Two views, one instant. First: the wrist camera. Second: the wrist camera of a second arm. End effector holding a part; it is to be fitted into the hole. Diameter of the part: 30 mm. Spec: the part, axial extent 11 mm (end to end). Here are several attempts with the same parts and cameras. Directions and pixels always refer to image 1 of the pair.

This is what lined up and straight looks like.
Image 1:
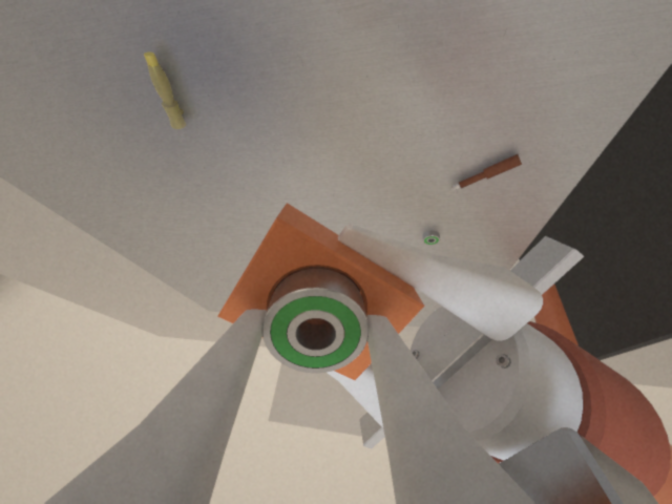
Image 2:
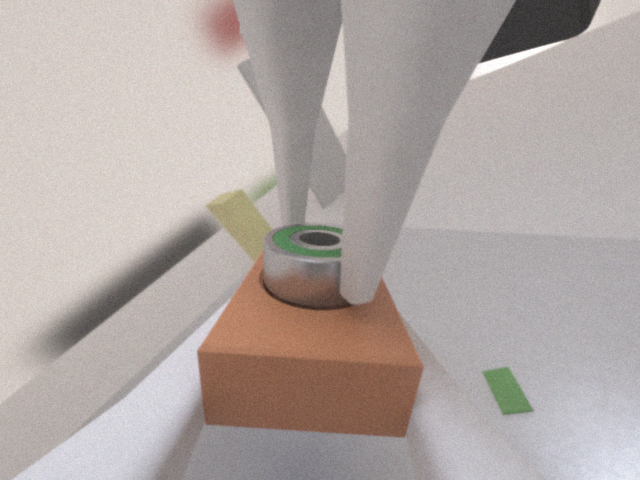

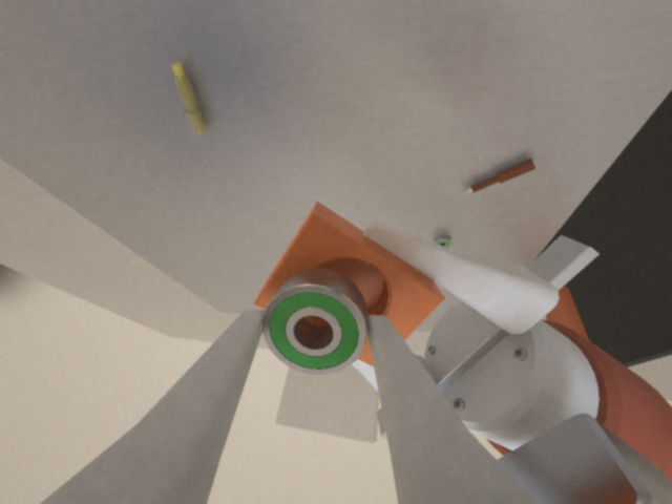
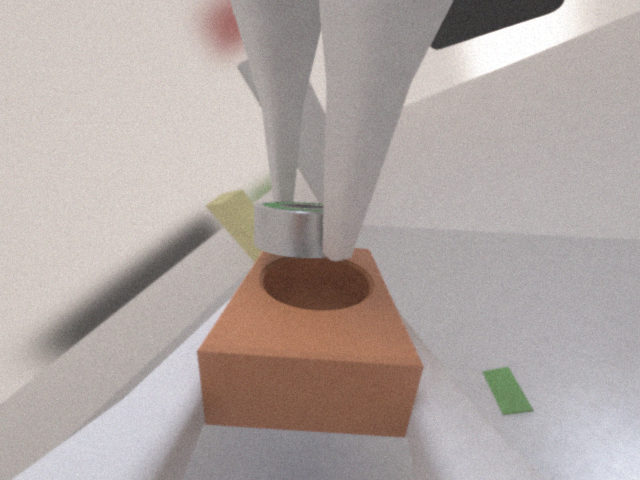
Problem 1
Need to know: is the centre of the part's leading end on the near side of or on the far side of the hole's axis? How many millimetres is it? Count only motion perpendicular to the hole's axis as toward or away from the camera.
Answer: 0.0 mm
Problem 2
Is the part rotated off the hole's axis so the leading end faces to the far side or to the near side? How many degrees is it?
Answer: 3 degrees to the far side
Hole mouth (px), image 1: (345, 299)

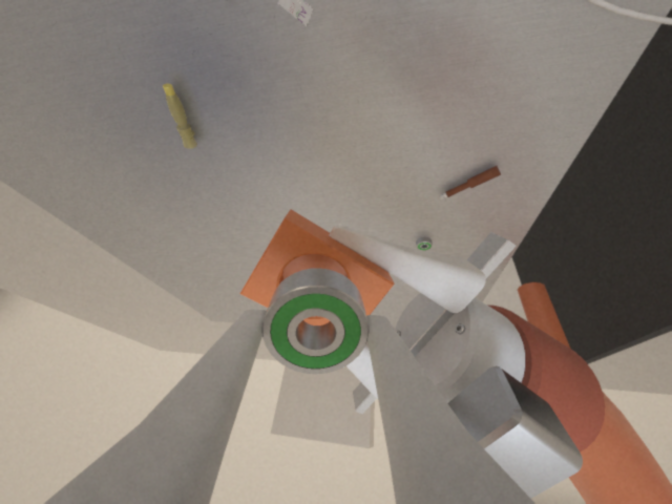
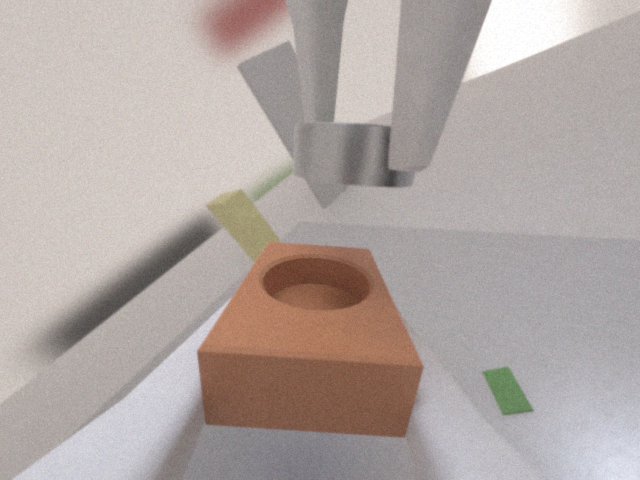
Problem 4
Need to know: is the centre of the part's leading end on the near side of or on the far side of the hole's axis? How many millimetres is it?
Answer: 6.9 mm to the near side
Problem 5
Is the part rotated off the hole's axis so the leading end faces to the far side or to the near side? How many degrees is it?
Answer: 0 degrees
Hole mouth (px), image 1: (314, 287)

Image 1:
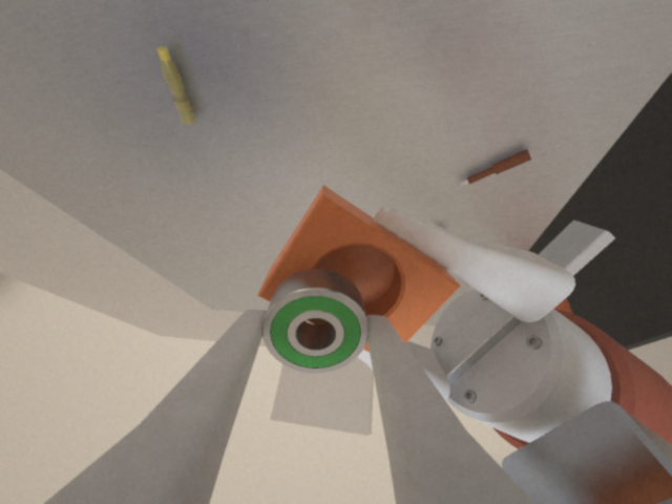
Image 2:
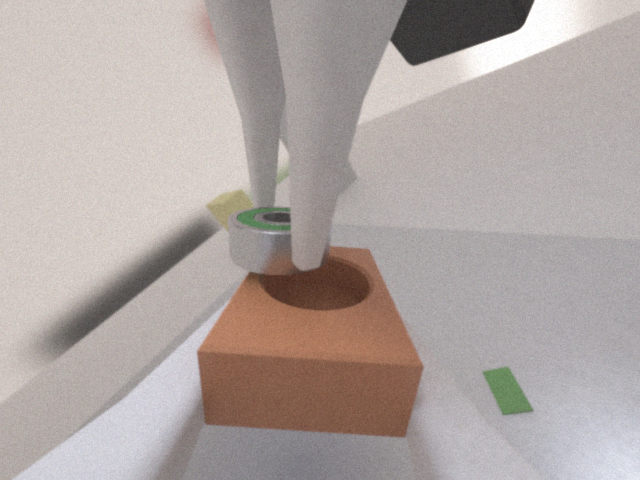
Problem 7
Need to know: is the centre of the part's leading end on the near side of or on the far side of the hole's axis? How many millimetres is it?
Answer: 5.0 mm to the far side
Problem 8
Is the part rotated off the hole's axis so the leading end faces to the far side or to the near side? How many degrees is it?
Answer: 0 degrees
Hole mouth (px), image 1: (356, 289)

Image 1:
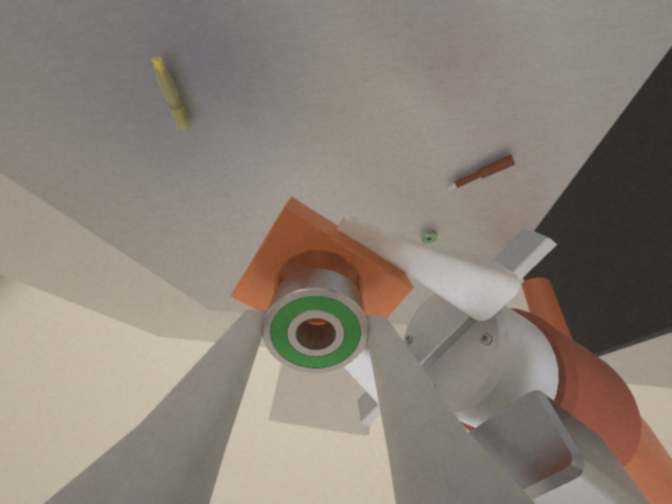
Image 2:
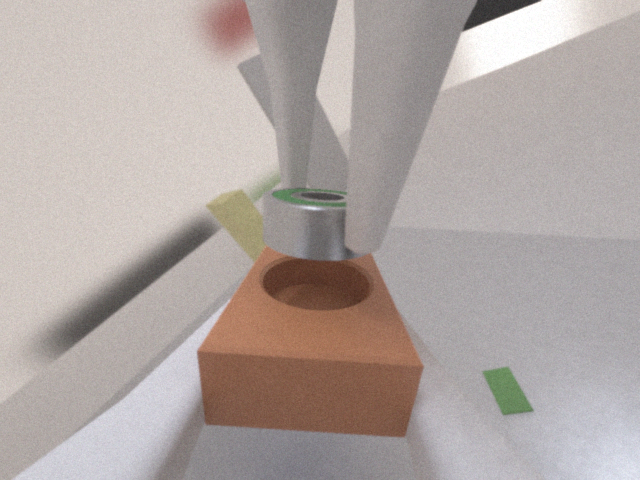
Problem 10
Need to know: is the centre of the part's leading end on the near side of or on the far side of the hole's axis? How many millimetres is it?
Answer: 0.1 mm to the far side
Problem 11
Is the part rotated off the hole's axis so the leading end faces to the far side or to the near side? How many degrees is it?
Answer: 0 degrees
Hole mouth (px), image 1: (318, 290)
